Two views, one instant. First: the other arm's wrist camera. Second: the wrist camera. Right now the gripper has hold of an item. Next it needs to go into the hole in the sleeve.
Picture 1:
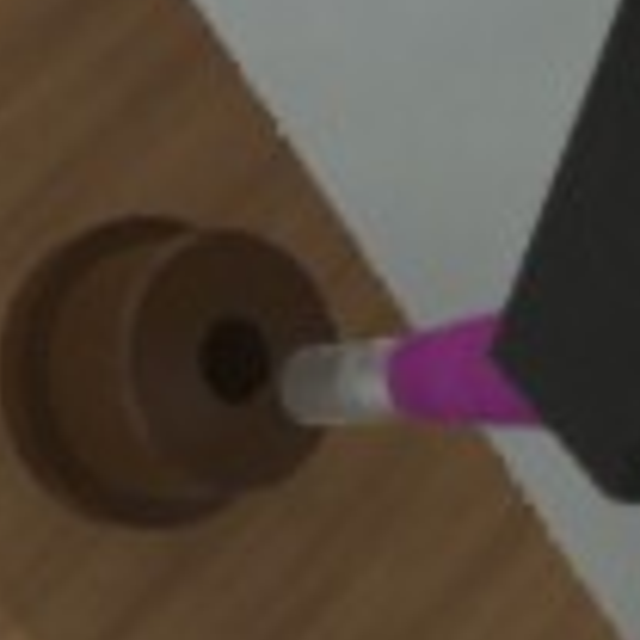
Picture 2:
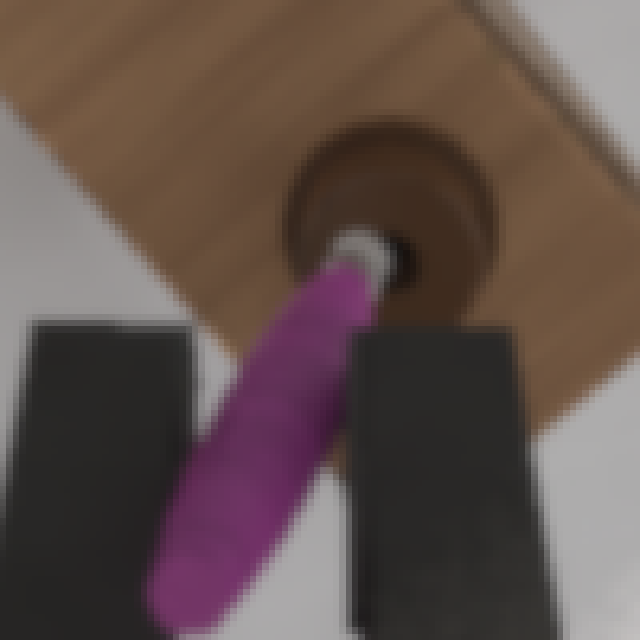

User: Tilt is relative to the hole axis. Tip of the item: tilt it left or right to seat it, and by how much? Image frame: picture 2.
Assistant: Left by 8.5°
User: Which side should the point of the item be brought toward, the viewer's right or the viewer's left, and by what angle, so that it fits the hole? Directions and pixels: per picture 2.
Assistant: The viewer's left, 8.5°
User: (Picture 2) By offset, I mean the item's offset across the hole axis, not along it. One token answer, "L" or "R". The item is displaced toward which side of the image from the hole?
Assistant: L
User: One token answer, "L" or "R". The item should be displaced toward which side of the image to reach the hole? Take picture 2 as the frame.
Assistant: R
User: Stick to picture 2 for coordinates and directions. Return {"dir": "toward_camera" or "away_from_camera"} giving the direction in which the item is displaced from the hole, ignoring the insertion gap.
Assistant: {"dir": "toward_camera"}
